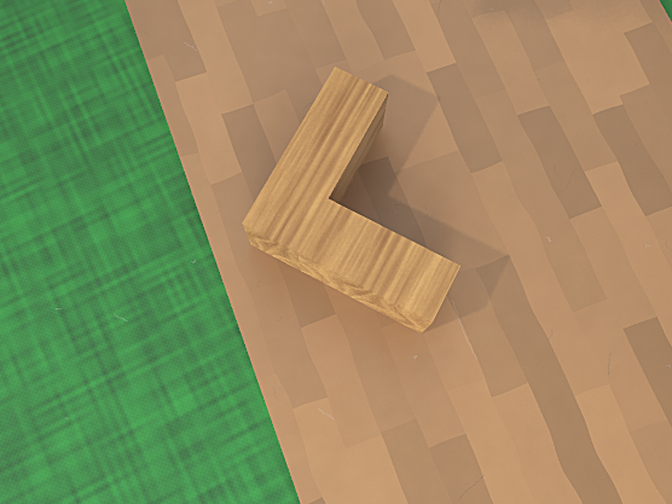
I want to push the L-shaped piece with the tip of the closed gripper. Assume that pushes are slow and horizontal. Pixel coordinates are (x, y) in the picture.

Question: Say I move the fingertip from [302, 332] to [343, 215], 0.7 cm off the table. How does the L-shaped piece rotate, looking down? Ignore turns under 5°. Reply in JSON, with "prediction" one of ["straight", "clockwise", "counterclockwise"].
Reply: {"prediction": "straight"}
